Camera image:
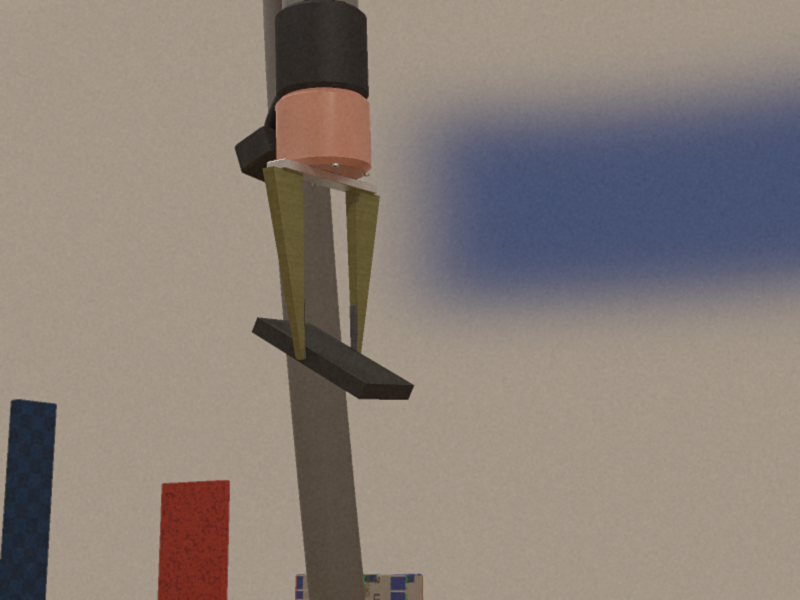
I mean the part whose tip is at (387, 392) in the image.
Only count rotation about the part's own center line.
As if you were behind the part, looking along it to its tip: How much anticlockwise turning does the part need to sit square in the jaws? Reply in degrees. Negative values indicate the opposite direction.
0
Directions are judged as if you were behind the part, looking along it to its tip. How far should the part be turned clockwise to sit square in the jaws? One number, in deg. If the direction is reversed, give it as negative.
0
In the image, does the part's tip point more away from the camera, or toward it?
toward
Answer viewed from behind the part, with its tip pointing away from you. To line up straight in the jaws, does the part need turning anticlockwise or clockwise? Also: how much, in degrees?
0°
